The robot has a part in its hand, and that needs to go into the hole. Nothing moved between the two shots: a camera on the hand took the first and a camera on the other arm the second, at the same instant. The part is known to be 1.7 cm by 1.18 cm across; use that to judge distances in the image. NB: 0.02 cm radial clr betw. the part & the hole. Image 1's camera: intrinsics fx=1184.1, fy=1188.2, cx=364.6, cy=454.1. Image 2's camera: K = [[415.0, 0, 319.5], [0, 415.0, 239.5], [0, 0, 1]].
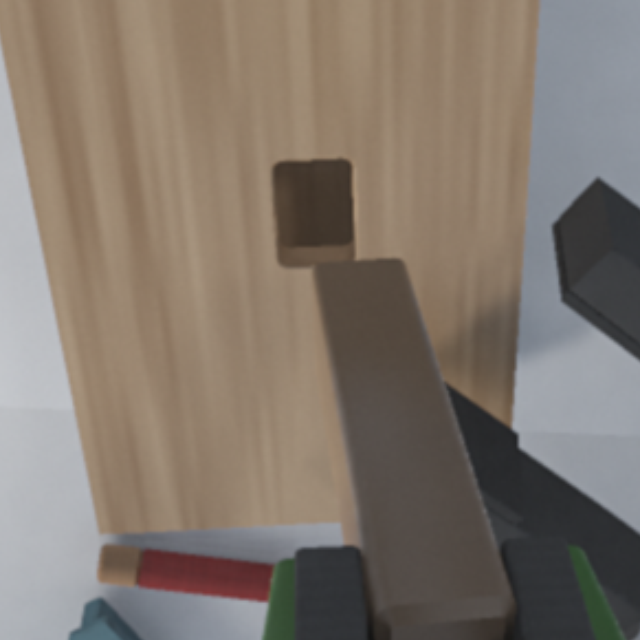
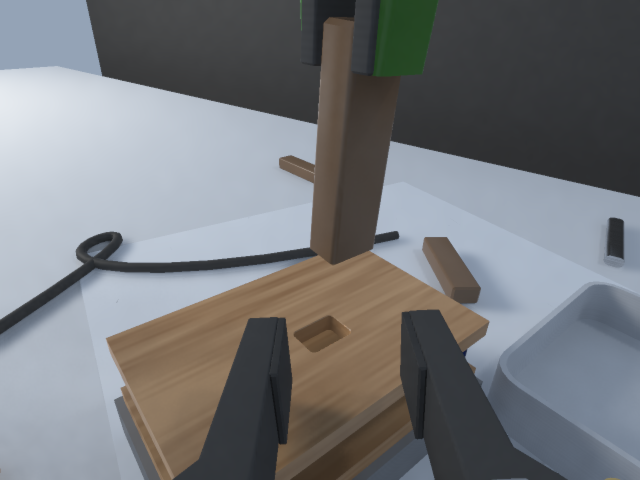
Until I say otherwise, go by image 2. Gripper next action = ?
Tilt the part's tail end 2.4 deg left and 3.1 deg away from the camera, pivoting on its tip. Move the part 5 mm left and 2 mm away from the camera. Then push it straight in.
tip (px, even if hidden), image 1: [358, 316]
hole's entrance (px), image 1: [315, 215]
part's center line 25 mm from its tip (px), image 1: [385, 430]
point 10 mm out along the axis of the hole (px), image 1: [316, 244]
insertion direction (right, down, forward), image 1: [-0.05, -0.59, 0.80]
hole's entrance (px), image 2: [322, 332]
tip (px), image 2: [341, 250]
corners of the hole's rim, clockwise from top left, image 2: [291, 333], [330, 314], [352, 332], [313, 353]
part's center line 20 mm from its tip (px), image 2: [348, 190]
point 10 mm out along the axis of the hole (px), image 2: [323, 310]
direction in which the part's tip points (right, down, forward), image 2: [-0.07, 0.84, 0.53]
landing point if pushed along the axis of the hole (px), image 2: [336, 337]
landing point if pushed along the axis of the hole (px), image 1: [347, 200]
